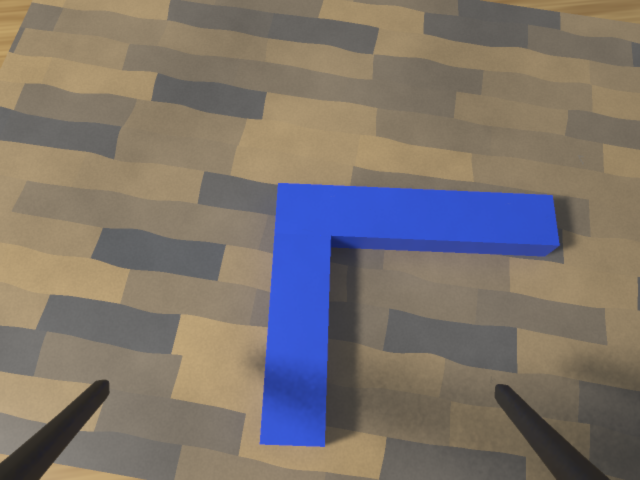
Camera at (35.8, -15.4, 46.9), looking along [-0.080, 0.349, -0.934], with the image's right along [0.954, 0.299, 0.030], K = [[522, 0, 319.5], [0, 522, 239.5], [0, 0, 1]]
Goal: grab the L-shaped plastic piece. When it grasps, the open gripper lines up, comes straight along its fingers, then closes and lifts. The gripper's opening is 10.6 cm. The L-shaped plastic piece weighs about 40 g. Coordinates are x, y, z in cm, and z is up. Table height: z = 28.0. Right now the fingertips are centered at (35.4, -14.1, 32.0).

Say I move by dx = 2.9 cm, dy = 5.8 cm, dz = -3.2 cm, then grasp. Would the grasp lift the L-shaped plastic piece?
No

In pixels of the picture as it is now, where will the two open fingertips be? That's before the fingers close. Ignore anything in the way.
(282, 263) and (569, 267)

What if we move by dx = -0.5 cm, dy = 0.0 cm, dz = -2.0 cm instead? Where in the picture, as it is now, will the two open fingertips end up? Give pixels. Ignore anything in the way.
(115, 388) and (456, 391)

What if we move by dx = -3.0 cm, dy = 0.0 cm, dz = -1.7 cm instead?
(39, 362) and (381, 366)
